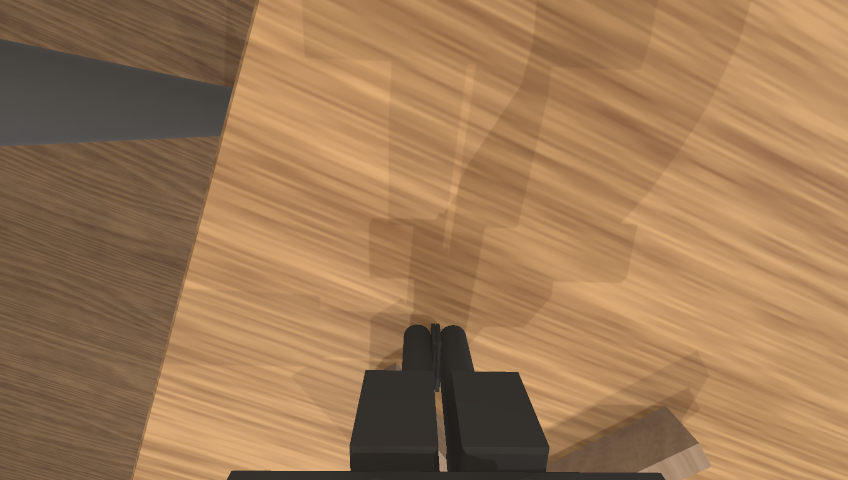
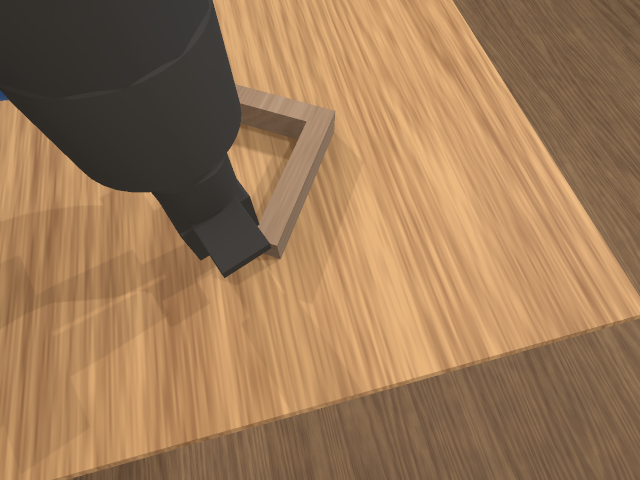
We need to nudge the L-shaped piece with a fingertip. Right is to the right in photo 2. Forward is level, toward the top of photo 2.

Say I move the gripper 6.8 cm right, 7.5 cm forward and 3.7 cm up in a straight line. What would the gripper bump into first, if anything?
The L-shaped piece
